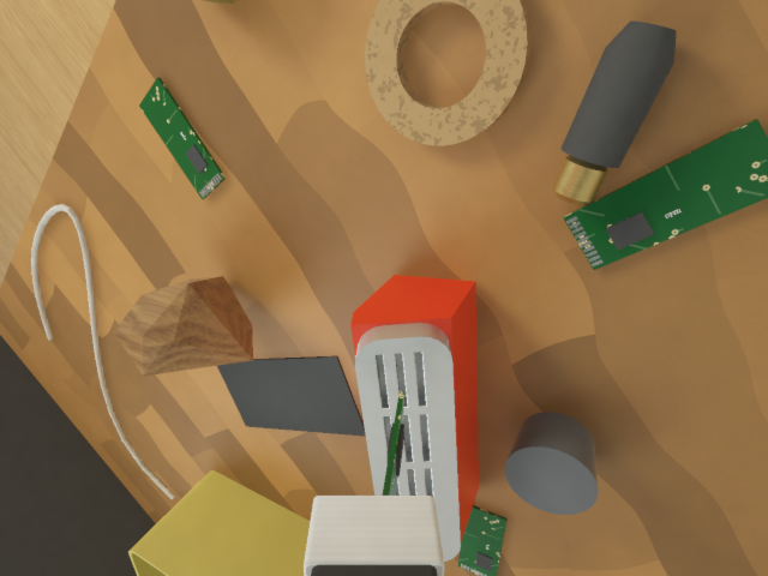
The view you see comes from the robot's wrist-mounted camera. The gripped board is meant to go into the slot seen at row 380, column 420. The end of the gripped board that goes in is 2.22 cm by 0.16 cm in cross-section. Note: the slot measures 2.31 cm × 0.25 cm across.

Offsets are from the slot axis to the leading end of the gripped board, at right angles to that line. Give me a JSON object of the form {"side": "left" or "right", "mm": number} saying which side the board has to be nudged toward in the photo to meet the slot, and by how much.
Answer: {"side": "right", "mm": 7.1}

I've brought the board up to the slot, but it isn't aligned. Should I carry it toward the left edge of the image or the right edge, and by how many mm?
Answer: The right edge, 7.1 mm

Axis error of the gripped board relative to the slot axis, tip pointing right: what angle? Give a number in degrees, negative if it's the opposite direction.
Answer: 6.5

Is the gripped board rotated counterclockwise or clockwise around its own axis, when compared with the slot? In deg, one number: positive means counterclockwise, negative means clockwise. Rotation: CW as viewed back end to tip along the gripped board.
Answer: -6.3

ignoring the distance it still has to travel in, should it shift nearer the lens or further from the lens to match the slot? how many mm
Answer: nearer the lens, 2.5 mm
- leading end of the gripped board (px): [401, 418]
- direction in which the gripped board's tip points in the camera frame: [0.16, -0.46, 0.87]
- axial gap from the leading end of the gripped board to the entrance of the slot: 16.8 mm
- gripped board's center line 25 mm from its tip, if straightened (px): [401, 480]
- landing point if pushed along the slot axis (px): [400, 386]
